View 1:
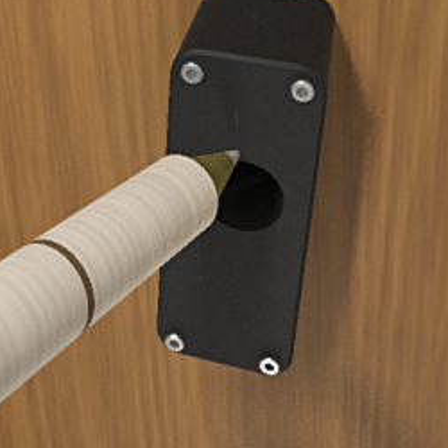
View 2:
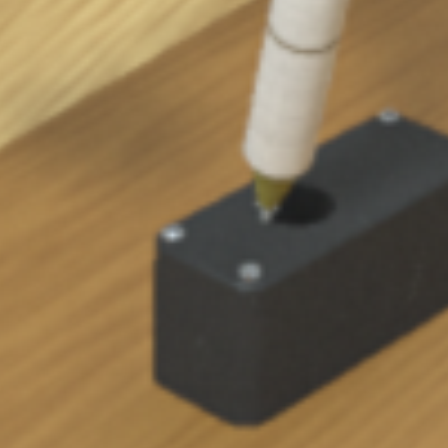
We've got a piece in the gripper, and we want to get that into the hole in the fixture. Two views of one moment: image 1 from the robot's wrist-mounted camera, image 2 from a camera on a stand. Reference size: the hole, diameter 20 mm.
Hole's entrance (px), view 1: (242, 196)
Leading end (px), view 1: (236, 153)
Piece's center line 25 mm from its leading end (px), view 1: (183, 192)
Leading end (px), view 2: (264, 218)
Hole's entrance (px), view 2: (295, 204)
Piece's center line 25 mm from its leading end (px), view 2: (278, 152)
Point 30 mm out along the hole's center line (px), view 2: (299, 97)
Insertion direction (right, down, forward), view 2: [-0.03, 0.89, 0.46]
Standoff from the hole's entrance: 3 mm
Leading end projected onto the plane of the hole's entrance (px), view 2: (264, 228)
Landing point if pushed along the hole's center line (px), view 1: (238, 147)

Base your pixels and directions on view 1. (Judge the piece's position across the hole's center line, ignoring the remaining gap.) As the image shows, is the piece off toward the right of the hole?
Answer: No

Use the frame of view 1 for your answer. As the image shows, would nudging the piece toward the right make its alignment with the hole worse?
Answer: No

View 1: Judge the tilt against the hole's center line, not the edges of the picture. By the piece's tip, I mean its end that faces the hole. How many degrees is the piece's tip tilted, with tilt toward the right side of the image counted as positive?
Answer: 19°

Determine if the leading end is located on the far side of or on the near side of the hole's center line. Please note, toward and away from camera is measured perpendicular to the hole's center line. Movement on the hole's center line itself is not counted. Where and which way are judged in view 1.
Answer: Near side

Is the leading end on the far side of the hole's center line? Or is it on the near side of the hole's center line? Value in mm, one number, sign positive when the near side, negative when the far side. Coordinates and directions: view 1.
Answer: 13

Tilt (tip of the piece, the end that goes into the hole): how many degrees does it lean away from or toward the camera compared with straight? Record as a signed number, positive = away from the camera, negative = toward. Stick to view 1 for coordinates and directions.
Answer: 9°

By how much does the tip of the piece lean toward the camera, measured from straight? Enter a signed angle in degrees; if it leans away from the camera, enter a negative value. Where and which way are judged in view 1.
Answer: -9°

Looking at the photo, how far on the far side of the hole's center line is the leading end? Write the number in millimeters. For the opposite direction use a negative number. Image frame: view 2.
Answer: -12

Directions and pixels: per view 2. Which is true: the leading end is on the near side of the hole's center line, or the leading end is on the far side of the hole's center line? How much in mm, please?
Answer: Near side, 12 mm
